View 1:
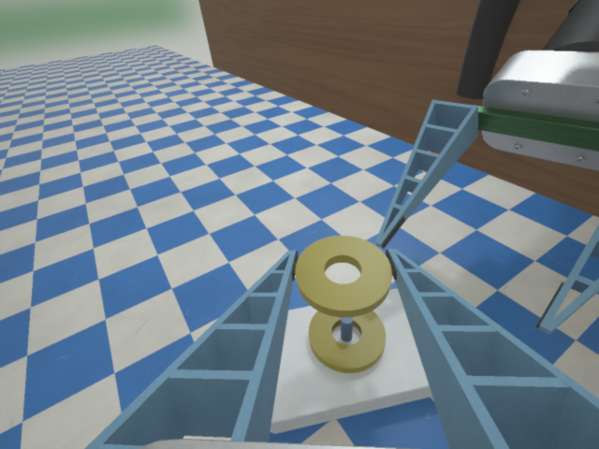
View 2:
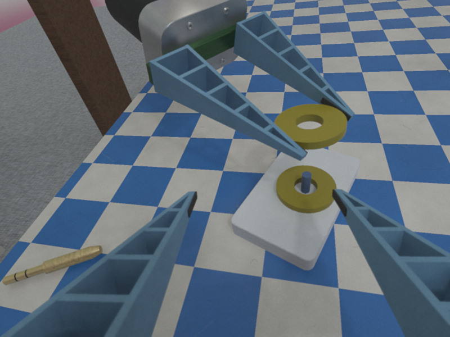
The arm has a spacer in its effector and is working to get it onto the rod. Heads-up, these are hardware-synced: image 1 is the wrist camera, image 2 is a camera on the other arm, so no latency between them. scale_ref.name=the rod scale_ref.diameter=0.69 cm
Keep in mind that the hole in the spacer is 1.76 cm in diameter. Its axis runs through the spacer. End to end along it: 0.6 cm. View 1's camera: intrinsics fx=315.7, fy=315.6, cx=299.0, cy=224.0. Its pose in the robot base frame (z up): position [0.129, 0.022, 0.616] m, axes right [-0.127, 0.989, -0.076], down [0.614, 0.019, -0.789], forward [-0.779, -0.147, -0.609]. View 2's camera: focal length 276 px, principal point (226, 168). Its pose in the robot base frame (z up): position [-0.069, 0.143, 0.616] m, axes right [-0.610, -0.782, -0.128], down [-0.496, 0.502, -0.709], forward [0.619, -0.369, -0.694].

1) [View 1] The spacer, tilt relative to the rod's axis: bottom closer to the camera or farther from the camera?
Farther

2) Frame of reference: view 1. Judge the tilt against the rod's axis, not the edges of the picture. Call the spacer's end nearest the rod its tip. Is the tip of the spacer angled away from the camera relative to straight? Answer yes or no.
yes

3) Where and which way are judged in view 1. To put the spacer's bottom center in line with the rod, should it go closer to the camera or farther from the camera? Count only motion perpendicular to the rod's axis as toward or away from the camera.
Farther

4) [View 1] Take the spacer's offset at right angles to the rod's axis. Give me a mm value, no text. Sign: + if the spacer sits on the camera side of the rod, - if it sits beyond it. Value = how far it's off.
3.9
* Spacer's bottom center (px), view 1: (342, 276)
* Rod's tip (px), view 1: (346, 318)
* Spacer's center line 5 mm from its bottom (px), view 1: (342, 269)
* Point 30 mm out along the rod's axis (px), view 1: (347, 282)
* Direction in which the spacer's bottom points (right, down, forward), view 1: [0.08, 0.74, 0.67]
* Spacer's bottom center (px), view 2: (309, 128)
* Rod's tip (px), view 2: (306, 174)
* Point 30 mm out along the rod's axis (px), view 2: (310, 143)
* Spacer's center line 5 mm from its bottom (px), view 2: (309, 122)
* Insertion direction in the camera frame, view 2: [0.13, 0.71, 0.69]
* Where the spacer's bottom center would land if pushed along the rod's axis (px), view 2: (305, 170)
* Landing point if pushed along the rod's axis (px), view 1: (342, 324)
